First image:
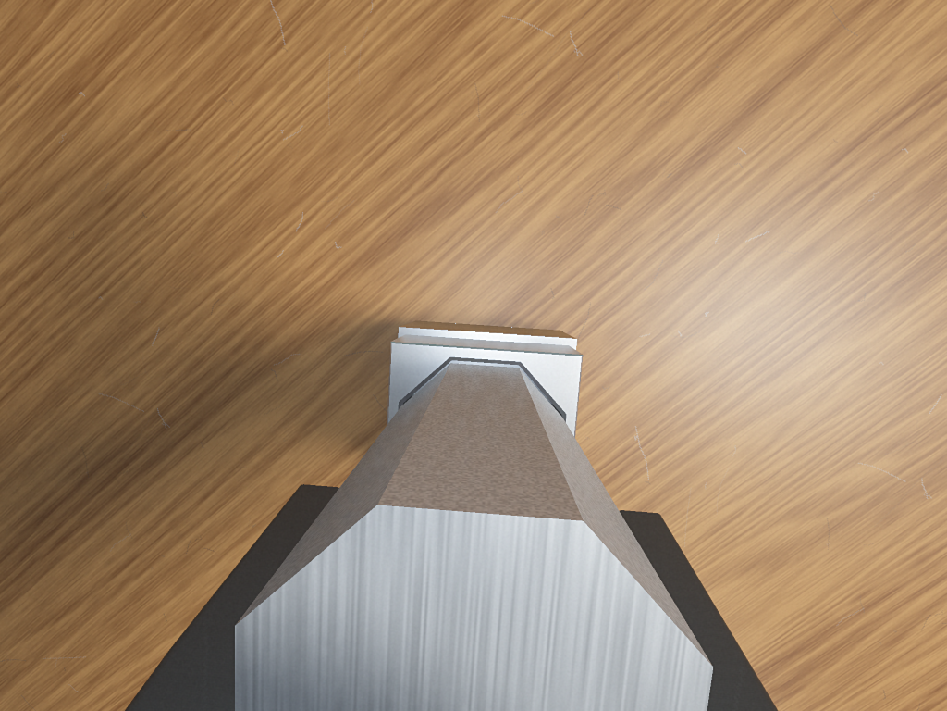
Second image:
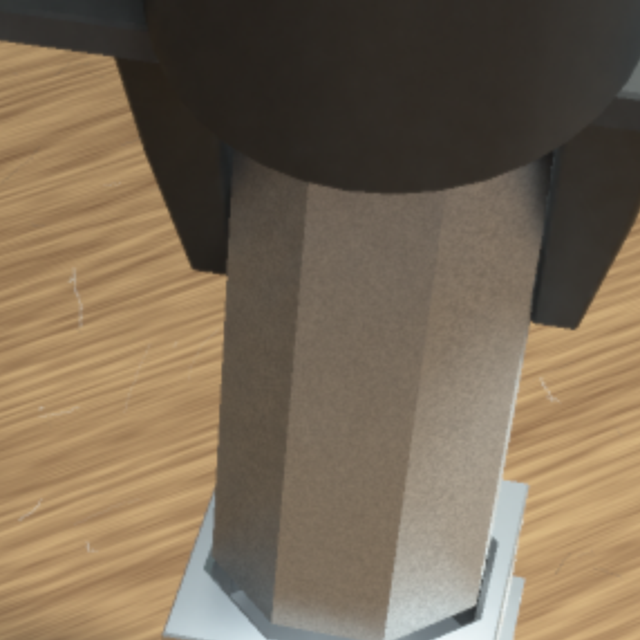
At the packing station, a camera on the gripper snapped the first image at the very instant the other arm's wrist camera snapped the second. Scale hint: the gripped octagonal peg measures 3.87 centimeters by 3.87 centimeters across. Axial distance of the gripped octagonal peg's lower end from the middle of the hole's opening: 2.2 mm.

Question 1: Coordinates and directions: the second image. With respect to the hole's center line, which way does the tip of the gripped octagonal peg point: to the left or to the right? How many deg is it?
0.3 degrees left
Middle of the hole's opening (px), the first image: (479, 441)
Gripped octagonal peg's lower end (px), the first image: (479, 444)
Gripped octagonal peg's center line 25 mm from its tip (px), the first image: (477, 485)
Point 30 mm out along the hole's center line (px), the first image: (476, 490)
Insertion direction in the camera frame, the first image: [0.05, -0.13, 0.99]
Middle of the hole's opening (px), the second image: (351, 555)
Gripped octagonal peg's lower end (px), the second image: (352, 544)
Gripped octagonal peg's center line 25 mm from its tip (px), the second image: (368, 408)
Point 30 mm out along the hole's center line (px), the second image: (369, 391)
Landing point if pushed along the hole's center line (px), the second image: (351, 555)
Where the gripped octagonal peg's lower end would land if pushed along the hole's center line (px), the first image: (479, 441)
